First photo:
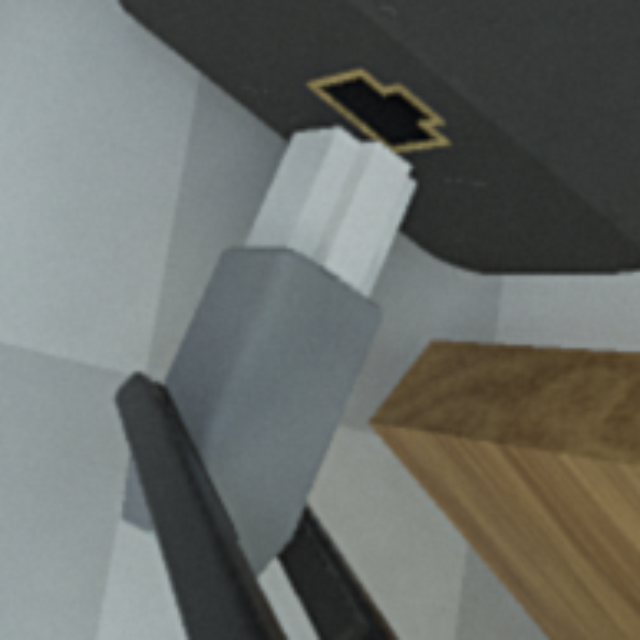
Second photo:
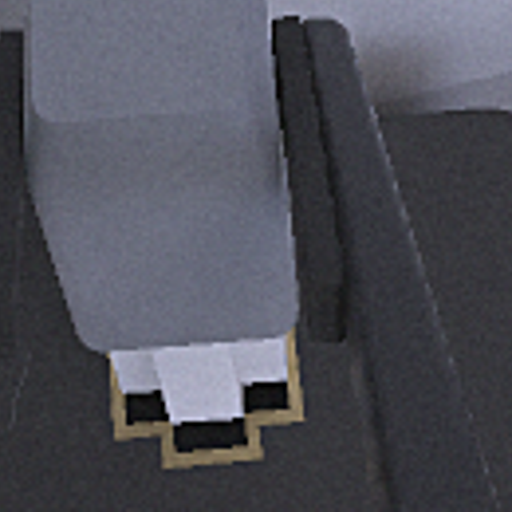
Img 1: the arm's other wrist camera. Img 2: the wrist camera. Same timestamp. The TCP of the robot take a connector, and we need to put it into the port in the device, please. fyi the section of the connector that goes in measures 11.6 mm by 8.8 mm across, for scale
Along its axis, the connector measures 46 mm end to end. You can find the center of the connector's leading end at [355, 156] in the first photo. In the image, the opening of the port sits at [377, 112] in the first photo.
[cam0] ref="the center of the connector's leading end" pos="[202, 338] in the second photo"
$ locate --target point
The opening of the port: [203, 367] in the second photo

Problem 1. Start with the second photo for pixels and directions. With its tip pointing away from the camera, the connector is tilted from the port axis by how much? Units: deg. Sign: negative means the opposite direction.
0
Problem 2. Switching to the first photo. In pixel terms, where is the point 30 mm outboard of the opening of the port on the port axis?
[257, 345]
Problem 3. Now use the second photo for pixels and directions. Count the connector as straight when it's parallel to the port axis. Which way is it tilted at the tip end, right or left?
right
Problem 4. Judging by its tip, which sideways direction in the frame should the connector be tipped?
Left
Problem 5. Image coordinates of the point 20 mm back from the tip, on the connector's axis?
[178, 224]
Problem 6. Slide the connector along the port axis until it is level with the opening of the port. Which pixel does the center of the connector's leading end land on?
[202, 367]
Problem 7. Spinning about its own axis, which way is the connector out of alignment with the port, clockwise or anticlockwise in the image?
It's out clockwise.
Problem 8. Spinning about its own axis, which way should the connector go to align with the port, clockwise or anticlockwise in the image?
It should go anticlockwise.
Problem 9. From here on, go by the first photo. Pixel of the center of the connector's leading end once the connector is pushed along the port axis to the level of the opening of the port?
[377, 113]
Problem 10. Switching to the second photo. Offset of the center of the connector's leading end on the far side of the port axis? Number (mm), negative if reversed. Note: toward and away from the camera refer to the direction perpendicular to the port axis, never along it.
0
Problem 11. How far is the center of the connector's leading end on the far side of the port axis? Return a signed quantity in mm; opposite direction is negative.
0
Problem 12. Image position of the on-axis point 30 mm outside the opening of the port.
[203, 199]
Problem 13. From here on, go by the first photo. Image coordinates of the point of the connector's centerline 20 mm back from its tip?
[284, 319]
